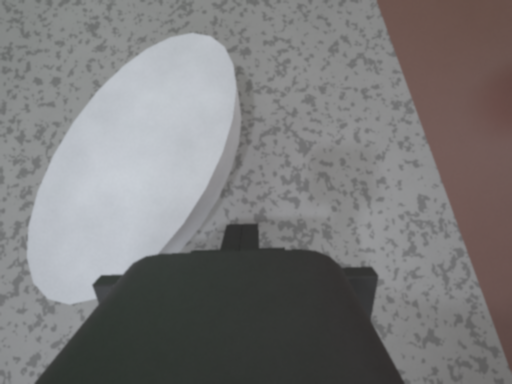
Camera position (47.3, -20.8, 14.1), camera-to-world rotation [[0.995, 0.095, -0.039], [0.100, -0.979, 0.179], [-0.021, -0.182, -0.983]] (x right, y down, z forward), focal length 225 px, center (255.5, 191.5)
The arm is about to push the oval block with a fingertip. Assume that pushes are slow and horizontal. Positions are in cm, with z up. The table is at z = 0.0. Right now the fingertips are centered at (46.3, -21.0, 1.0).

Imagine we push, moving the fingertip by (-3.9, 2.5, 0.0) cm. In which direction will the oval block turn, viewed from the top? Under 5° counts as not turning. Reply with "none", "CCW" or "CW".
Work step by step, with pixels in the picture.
The push goes from (243, 235) to (183, 186).
In the picture, it goes mostly left.
The center of mass is at (152, 163). Projected to the push's height, it's at (157, 166).
The push's line passes through the center of mass.
Pushing left, through the center of mass, slides it with almost no turn.
Answer: none

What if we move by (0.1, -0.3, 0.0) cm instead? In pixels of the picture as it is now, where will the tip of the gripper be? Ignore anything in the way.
(245, 240)

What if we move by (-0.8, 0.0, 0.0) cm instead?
(228, 234)
